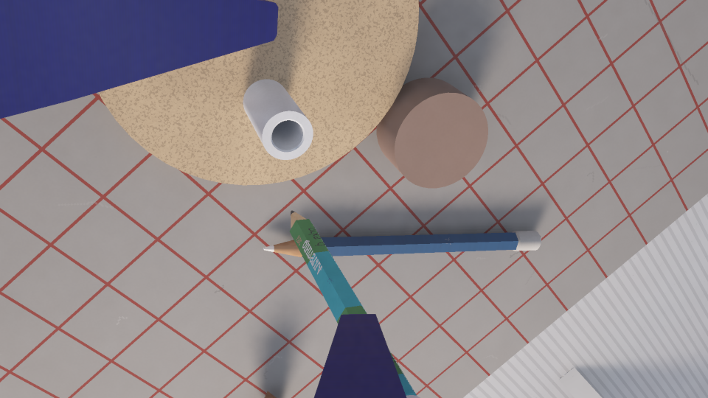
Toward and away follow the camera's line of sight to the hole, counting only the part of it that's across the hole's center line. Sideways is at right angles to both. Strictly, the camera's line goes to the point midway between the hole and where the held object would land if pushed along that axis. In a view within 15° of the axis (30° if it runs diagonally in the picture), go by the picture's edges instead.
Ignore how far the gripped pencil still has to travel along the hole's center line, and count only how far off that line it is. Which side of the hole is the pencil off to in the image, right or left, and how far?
Left, 10.6 mm

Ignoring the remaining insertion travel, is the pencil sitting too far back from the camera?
Yes.

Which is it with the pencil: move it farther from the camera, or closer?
Move it closer to the camera, 14.5 mm.

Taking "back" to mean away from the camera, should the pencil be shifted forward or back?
forward

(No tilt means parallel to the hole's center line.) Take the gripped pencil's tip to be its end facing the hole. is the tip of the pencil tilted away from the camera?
yes
